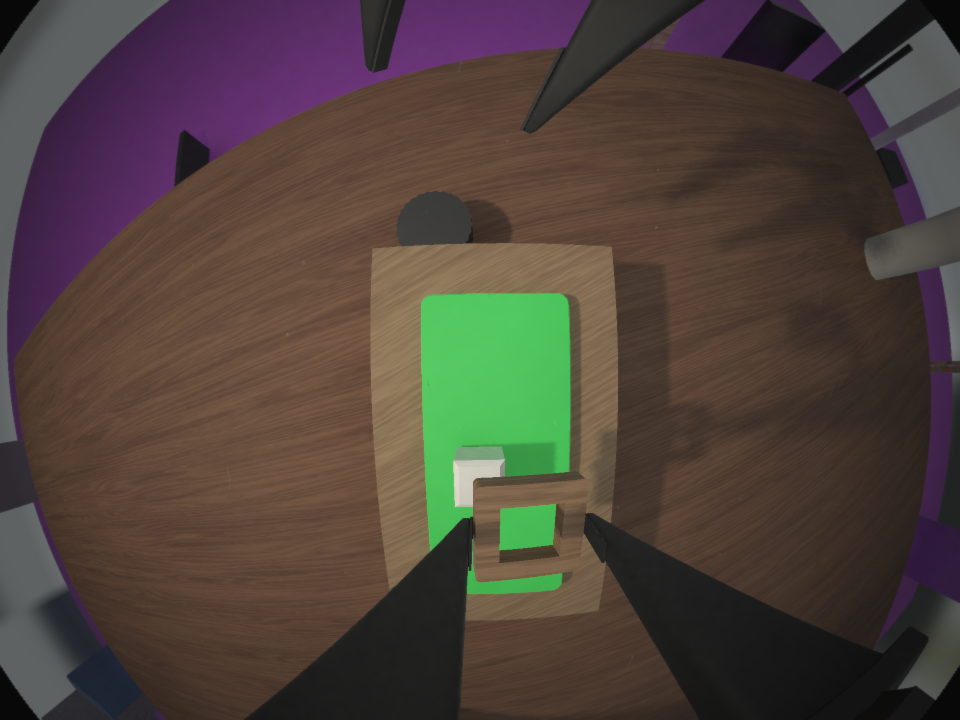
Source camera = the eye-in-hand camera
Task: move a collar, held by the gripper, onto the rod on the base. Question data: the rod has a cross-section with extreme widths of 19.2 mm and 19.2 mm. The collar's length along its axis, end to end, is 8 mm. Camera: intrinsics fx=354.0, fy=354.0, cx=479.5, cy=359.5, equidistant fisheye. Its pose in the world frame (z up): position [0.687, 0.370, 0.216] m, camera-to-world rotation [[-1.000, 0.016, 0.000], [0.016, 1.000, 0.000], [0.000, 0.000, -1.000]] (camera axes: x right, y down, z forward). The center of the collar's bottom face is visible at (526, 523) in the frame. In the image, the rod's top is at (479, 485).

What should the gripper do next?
Tilt the collar's rear end 6 degrees left and 3 degrees to the near side, pivoting on its leading end. Move the collar 14.1 mm left and 8.4 mm to the near side. Then guide it straight on.
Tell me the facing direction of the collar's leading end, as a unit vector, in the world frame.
[0.12, -0.04, -0.99]
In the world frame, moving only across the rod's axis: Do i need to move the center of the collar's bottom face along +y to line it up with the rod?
No
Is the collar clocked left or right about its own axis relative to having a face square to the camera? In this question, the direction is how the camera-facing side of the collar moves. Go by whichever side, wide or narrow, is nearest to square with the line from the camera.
Right
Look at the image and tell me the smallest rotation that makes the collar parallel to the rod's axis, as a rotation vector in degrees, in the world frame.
[2, 7, 0]
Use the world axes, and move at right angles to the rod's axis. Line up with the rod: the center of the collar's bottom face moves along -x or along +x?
+x
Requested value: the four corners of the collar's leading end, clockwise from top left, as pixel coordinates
(472, 477), (579, 470), (570, 559), (473, 569)
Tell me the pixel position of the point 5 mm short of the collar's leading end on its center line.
(529, 530)
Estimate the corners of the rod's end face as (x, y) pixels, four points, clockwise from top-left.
(458, 466), (499, 466), (500, 503), (459, 504)
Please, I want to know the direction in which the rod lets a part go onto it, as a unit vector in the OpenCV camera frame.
[0.00, 0.00, 1.00]
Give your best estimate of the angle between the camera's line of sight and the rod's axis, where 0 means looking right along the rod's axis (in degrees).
20 degrees
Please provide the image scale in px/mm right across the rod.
2.7
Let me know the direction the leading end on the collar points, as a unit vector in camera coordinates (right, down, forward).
[-0.12, -0.04, 0.99]
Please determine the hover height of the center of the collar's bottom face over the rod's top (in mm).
19.8 mm
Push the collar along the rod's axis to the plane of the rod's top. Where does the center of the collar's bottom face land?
(519, 500)
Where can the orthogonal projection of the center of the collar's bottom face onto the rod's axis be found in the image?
(479, 506)
